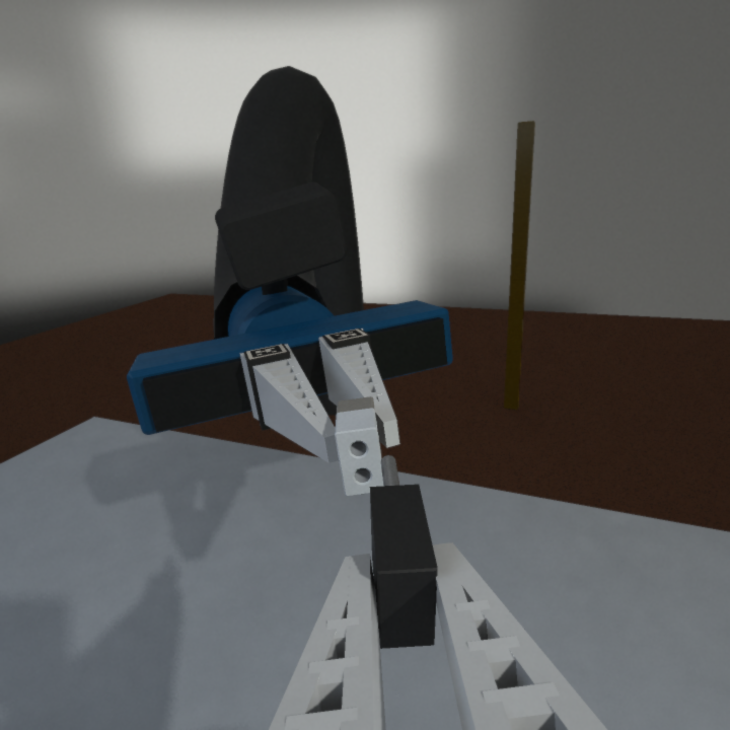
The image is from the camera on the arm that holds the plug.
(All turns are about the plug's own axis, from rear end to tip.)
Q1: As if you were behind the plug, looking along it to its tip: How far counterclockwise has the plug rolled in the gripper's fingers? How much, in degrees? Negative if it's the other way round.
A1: -6
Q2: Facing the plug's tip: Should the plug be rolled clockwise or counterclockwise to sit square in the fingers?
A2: clockwise
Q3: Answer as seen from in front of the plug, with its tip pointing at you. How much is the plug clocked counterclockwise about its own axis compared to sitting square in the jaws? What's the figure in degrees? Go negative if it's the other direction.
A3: +6
